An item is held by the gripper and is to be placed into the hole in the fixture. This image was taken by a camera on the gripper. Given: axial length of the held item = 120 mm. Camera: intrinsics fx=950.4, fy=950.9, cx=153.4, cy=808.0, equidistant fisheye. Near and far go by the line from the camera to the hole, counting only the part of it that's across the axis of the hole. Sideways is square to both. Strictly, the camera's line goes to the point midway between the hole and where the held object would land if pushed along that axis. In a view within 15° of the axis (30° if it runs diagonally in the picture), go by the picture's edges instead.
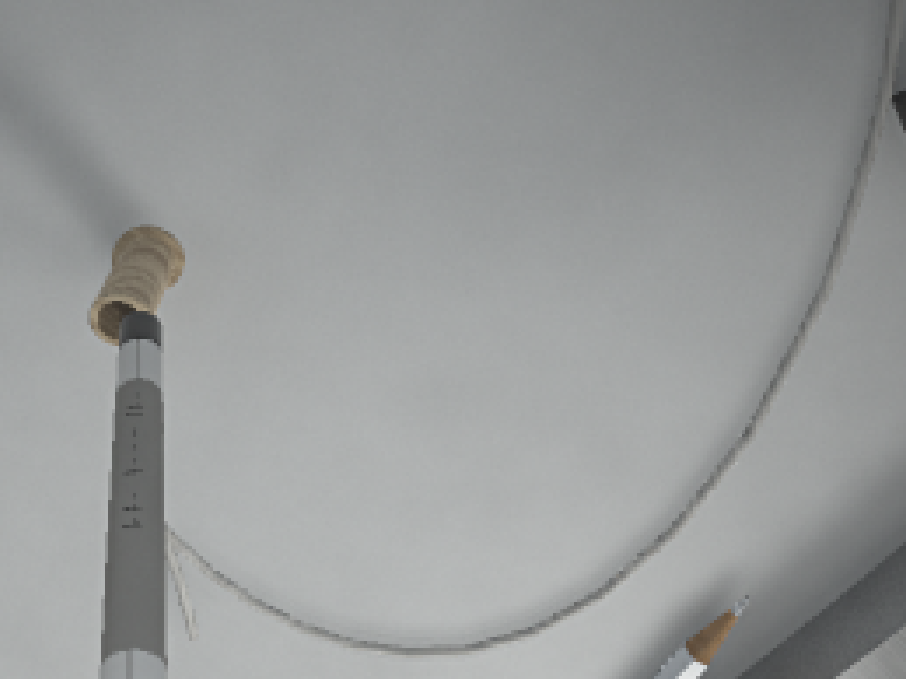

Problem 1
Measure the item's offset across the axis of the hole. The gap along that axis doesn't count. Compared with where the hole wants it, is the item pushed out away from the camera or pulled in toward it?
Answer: Pulled in
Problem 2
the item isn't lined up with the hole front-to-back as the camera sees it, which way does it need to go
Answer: back, away from the camera
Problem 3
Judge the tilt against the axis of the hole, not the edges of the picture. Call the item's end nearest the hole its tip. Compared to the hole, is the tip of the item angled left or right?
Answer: Left.
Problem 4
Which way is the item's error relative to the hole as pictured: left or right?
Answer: Right
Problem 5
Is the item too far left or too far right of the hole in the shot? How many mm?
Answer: Right, 4 mm
